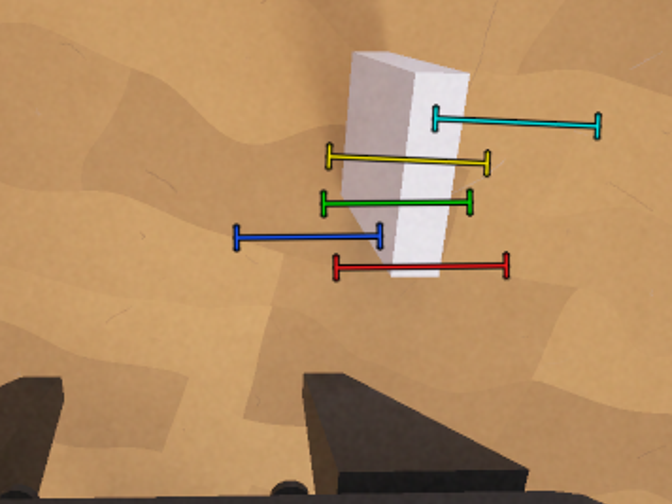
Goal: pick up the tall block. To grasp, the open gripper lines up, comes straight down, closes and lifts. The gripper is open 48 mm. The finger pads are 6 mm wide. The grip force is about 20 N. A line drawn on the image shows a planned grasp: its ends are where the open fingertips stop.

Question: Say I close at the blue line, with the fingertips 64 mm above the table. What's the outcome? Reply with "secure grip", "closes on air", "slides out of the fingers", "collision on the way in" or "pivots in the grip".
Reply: collision on the way in
